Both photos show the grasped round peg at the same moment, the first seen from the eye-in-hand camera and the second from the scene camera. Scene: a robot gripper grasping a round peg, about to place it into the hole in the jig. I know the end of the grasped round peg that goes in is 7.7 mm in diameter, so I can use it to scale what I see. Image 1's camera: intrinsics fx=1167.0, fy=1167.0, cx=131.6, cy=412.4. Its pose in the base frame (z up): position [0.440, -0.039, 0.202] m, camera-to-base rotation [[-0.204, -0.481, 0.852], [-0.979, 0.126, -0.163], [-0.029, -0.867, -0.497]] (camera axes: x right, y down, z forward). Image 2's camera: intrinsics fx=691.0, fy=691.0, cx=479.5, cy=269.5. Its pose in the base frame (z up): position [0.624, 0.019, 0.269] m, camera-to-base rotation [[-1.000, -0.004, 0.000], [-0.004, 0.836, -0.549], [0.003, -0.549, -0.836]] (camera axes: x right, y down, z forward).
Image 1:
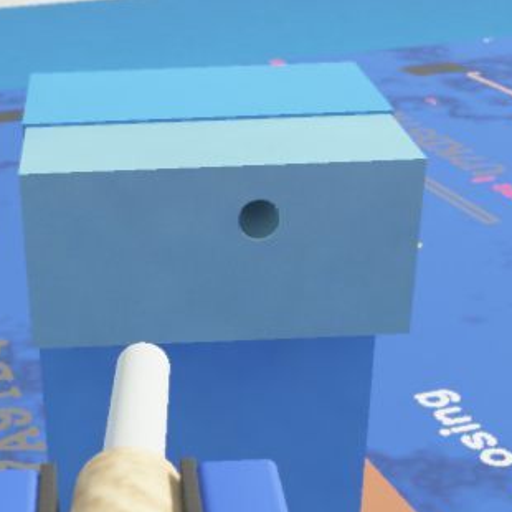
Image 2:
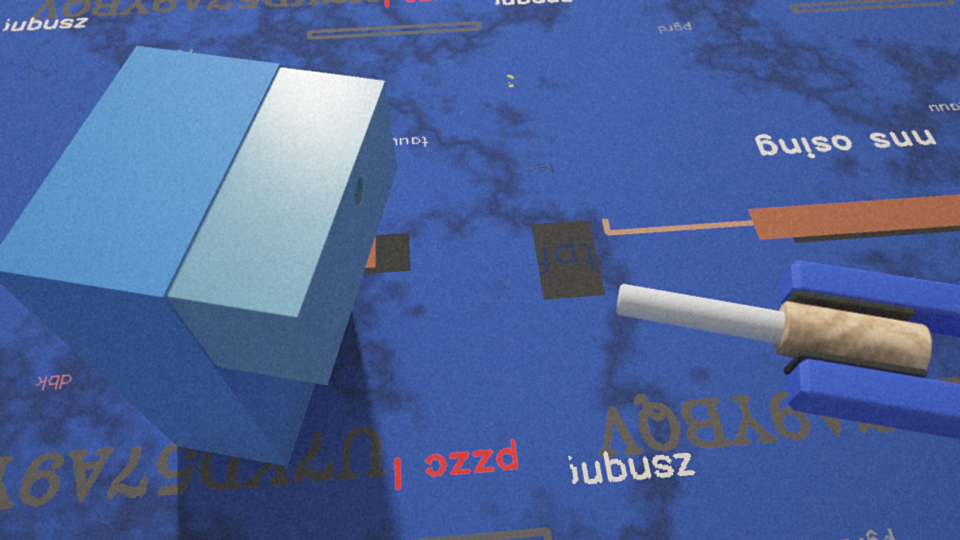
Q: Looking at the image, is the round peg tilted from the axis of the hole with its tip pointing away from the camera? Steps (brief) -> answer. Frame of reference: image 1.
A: If it were straight, the round peg would be seen about 28° from end-on
It's seen about 23° from end-on
Its rear end leans 28 - 23 = 5° toward the camera, so its tip points away from the camera
=> yes
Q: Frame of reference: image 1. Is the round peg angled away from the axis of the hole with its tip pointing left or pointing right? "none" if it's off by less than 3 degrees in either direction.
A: right
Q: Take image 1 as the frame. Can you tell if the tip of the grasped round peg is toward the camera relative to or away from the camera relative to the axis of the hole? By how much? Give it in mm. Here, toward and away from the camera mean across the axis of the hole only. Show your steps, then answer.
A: Image 1: tip at [143, 365], hole at [259, 220]
Image 2: tip at [617, 298], hole at [359, 191]
Let g be the gap along the axis, d the offset away from image 1's camera, and s the offset to the right in image 1
s ≈ -24.9 mm
In image 1 it looks 13.8 mm out along the axis: 0.37 g + 0.92 d + 0.13 s = 13.8
In image 2 it looks 65.6 mm out along the axis: 0.96 g + 0.25 d + 0.12 s = 65.6
Solving: g = 74.4 mm, d = -11.4 mm
=> toward, 11.4 mm
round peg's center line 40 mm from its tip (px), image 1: [128, 500]
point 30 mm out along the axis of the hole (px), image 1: [280, 278]
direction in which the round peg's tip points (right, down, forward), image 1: [0.05, -0.43, 0.90]
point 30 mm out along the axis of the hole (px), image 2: [462, 206]
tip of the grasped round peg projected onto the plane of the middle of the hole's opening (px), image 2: [328, 255]
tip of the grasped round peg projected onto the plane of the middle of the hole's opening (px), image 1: [128, 196]
